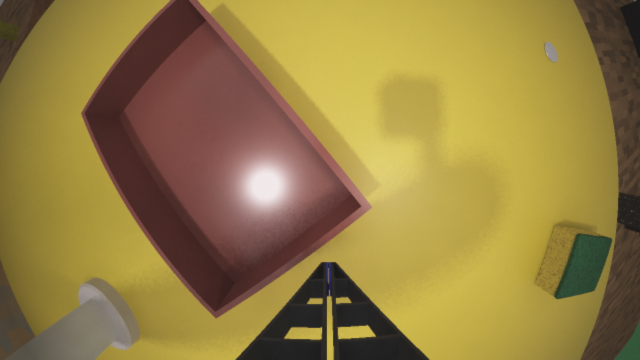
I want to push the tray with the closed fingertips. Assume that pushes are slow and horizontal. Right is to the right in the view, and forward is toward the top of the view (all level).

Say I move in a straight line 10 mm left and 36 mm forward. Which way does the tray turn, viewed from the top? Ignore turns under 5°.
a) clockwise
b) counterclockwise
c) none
b
